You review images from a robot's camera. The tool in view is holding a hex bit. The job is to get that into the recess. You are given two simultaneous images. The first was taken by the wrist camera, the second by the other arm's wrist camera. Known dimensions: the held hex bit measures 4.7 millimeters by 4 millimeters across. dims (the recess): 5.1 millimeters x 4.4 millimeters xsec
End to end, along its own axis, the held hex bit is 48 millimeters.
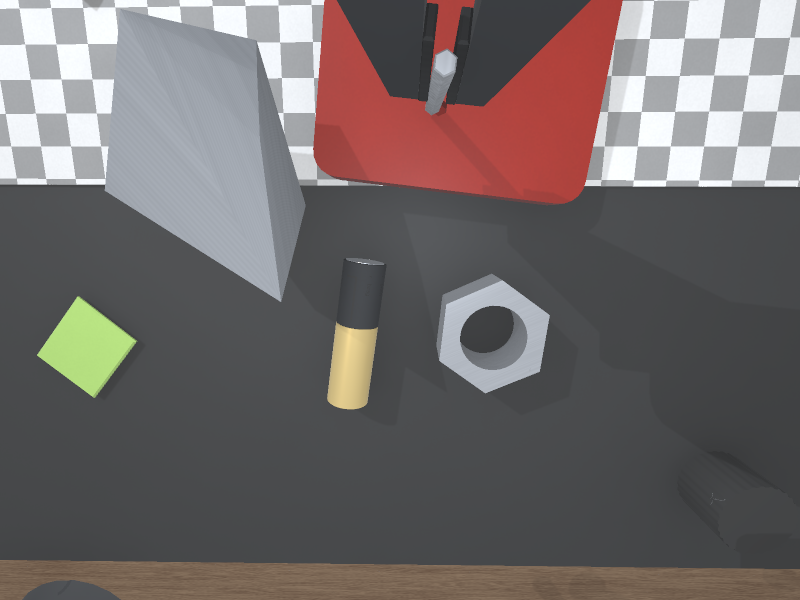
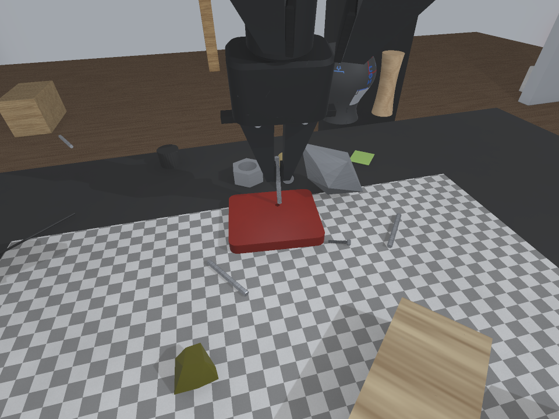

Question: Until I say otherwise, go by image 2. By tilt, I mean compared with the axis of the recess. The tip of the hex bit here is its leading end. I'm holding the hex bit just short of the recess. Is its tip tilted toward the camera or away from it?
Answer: Toward the camera.

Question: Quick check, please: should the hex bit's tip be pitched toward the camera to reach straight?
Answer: No

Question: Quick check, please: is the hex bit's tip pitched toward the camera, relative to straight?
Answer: Yes

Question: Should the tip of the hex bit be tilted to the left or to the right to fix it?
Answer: The tip should be tilted to the left.

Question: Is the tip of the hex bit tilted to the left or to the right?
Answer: The tip is tilted to the right.

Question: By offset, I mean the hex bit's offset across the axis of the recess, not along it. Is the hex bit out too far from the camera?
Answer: Yes

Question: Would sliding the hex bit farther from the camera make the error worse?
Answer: Yes

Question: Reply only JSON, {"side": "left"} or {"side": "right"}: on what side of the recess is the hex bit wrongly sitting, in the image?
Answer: {"side": "right"}
